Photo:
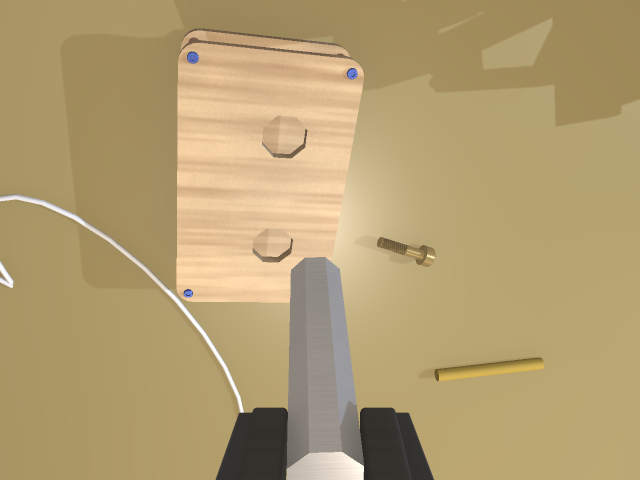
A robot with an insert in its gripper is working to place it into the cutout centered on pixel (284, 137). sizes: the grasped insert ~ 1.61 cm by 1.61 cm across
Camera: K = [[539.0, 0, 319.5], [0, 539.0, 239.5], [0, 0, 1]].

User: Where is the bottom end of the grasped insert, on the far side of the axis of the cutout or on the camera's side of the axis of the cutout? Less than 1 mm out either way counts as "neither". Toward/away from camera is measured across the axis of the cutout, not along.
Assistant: far side

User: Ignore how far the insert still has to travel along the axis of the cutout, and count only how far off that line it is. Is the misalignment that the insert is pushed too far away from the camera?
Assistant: Yes

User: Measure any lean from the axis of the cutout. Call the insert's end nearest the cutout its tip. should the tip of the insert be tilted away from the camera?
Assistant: no

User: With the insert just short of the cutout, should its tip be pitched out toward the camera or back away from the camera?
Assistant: Out toward the camera

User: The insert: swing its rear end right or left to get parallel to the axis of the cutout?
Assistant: right

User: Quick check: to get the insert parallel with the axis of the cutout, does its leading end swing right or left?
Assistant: left

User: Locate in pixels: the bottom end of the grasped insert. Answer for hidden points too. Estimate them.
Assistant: x=315, y=277

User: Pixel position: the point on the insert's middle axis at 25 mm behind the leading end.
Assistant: x=317, y=325

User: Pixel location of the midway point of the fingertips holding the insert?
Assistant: x=323, y=430

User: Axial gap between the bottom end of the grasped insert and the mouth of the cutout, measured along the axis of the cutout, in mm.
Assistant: 71.8 mm

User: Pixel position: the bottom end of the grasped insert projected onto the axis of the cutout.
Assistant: x=311, y=220

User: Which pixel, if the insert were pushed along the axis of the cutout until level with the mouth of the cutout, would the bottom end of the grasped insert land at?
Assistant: x=289, y=184

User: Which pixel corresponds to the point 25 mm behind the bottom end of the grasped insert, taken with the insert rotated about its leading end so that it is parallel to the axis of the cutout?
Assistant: x=329, y=327
